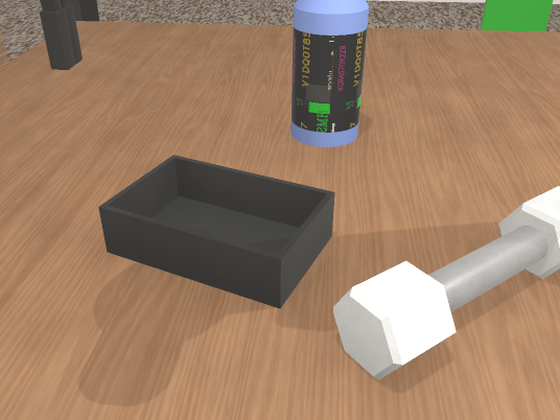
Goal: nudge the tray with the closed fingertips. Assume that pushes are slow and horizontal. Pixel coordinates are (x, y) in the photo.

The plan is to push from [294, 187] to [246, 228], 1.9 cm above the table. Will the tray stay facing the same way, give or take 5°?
No.
